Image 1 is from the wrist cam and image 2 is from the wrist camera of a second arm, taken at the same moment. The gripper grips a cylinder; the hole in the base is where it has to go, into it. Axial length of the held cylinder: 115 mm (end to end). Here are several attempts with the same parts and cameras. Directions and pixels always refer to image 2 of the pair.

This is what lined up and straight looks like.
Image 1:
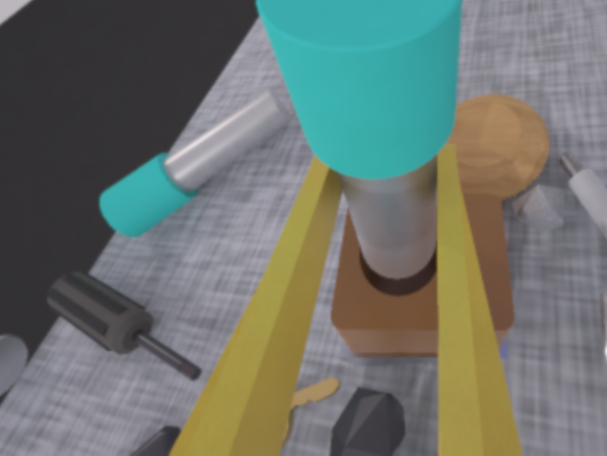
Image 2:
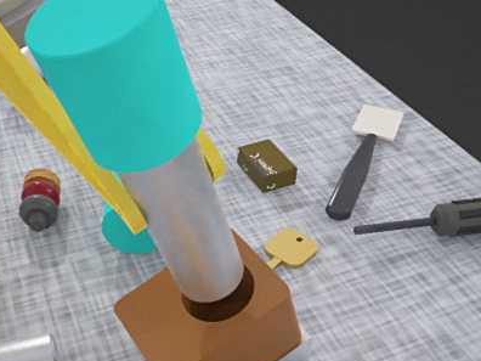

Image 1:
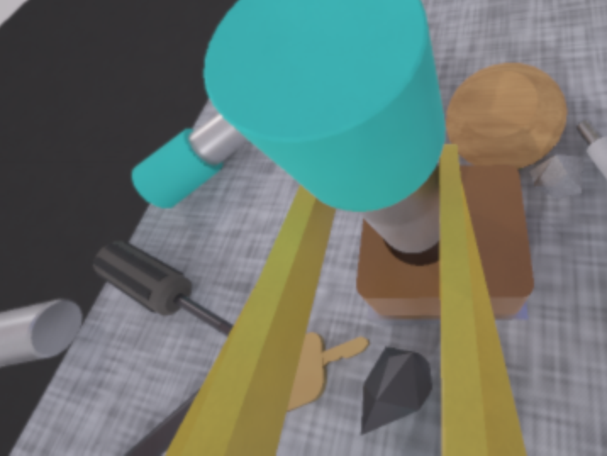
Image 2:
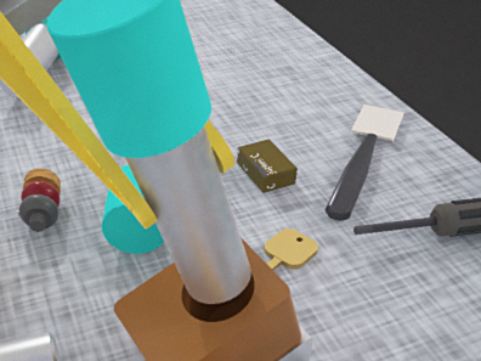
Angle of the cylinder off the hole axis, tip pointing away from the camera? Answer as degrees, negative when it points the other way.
-5.9
